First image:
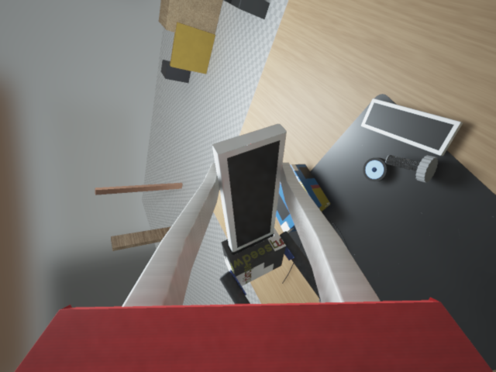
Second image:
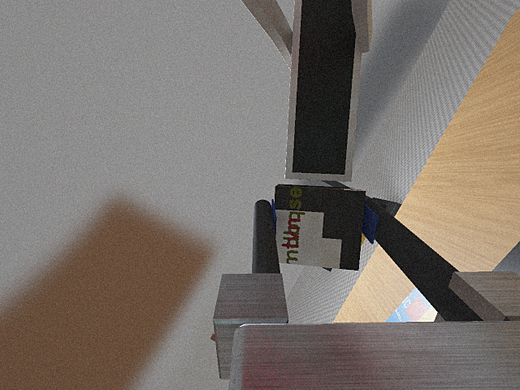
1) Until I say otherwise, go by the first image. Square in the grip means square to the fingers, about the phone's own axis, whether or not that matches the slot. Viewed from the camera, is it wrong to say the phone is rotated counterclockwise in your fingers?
No
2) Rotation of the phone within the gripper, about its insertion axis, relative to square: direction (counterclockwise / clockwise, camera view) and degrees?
counterclockwise, 26°
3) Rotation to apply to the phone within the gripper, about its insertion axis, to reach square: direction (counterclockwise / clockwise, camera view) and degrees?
clockwise, 26°
